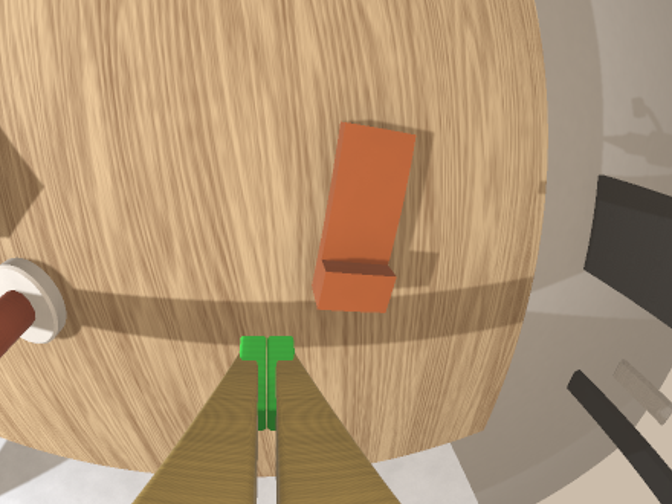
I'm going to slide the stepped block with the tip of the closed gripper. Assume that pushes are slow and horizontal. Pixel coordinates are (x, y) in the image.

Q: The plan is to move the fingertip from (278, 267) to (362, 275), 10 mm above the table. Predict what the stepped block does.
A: It slides, and turns counterclockwise by about 35° (seen from above).
